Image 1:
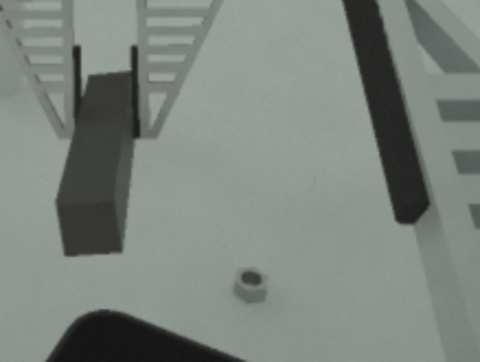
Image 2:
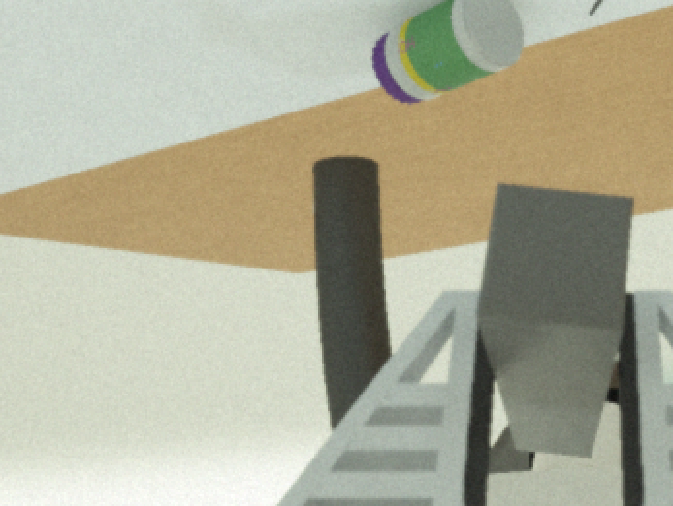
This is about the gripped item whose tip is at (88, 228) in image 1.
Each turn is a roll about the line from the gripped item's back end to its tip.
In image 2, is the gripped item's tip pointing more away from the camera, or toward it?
away
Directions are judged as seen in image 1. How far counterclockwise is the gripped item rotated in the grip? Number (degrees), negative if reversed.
6
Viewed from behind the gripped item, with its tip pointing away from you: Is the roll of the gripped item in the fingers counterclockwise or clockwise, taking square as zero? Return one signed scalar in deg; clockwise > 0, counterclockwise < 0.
6
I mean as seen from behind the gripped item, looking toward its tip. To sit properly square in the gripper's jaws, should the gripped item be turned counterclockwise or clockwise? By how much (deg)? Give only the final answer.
6° counterclockwise
